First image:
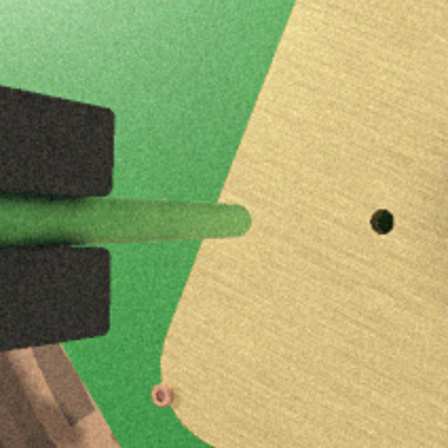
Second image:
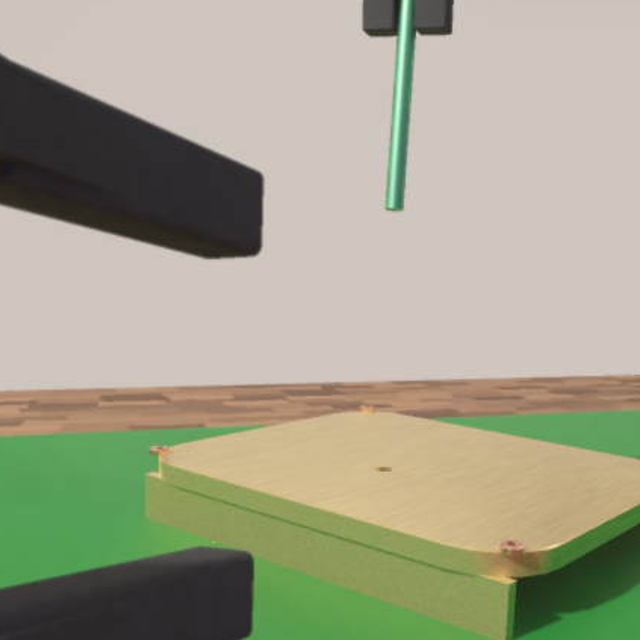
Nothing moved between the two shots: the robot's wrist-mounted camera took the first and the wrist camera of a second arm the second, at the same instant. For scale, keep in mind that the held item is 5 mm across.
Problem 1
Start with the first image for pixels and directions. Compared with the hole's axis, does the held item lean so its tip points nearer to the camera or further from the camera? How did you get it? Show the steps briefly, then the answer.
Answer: Tip at (236, 220)
50 mm back along its center line: (65, 220)
If it were straight, that would be at (19, 219)
The difference has a component of 43.8 px nearer to the camera
At about 7.7 px/mm, that's 43.8 / 7.7 = 5.7 mm
Its rear end leans asin(5.7 / 50) = 7° that way, so its tip points further from the camera
Final answer: further

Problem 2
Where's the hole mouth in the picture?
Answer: (382, 221)

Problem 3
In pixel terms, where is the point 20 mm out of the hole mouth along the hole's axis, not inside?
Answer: (352, 221)

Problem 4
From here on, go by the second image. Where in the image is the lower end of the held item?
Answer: (394, 210)

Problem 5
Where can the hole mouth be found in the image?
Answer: (383, 469)

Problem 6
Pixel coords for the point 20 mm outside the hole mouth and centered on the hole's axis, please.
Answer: (386, 399)

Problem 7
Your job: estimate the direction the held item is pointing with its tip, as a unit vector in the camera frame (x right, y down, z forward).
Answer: [-0.07, 1.00, 0.07]

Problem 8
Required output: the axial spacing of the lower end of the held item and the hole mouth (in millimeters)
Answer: 71.6 mm

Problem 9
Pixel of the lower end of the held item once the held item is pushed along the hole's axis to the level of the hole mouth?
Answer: (383, 469)

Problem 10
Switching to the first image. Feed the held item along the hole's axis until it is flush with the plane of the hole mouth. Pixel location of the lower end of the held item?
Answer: (382, 221)
